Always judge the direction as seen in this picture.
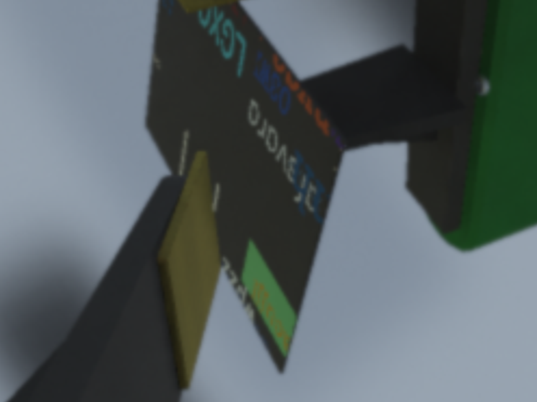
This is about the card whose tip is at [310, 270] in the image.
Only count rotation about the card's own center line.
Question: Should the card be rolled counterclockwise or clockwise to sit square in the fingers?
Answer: counterclockwise
